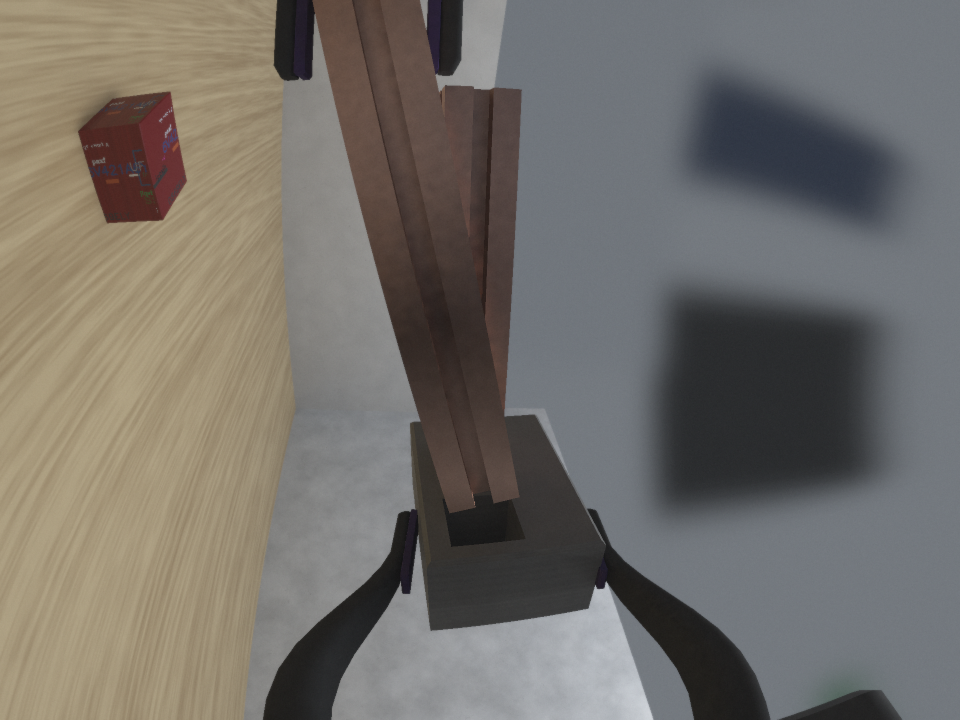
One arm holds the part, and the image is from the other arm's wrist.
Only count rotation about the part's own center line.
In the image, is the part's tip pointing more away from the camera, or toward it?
Away
